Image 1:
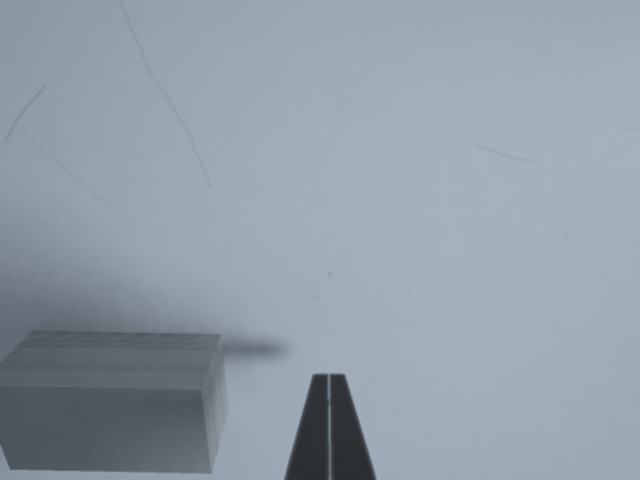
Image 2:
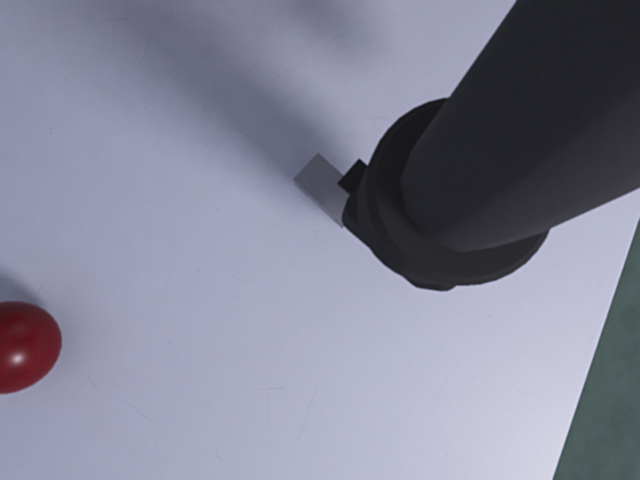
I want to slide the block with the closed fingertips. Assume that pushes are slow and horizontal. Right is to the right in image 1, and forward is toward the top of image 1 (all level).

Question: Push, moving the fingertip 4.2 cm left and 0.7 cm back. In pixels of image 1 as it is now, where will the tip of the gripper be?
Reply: (147, 402)

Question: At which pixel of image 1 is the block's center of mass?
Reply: (119, 399)

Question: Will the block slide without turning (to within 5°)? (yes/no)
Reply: yes
